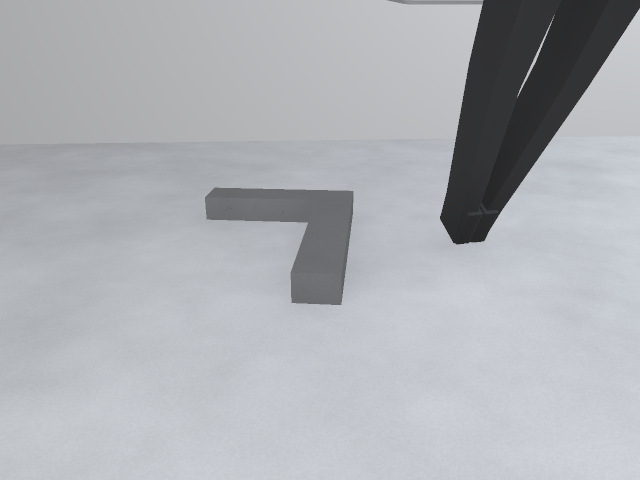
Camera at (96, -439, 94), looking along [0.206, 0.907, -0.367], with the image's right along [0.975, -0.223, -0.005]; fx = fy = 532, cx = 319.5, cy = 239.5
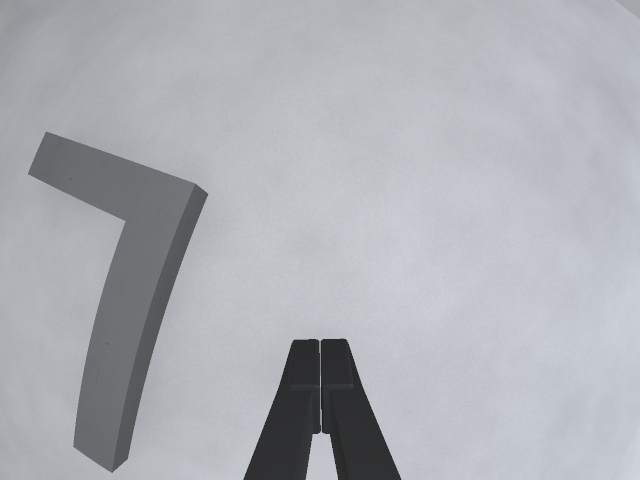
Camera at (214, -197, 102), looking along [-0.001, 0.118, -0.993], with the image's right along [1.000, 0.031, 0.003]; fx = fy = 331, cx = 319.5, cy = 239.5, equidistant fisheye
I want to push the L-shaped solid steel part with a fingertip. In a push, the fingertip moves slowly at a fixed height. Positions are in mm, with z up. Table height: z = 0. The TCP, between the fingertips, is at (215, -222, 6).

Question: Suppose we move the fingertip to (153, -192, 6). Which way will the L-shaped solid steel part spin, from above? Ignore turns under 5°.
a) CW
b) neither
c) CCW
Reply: c

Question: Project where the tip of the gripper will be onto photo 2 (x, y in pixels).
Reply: (133, 253)

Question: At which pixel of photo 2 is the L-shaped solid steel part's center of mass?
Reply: (107, 273)

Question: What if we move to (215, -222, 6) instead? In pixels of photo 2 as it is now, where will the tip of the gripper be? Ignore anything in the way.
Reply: (321, 364)
